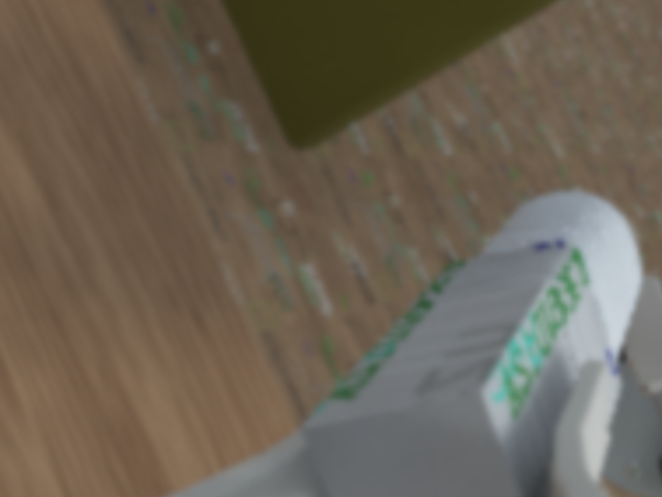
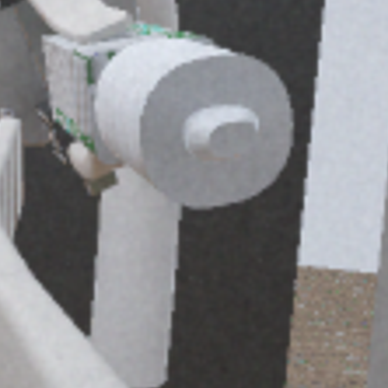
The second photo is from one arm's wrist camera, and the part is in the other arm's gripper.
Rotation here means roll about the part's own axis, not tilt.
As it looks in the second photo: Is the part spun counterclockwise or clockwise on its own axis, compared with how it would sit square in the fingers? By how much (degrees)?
clockwise, 15.2°
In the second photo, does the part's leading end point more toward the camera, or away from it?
toward
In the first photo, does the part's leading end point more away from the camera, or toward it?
away
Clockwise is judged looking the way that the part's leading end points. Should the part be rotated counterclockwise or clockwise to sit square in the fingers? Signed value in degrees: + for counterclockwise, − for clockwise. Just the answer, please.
-15.2
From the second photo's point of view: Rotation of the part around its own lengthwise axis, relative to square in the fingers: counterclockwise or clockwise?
clockwise
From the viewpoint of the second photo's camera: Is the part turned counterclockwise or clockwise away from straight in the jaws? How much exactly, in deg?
clockwise, 15.2°
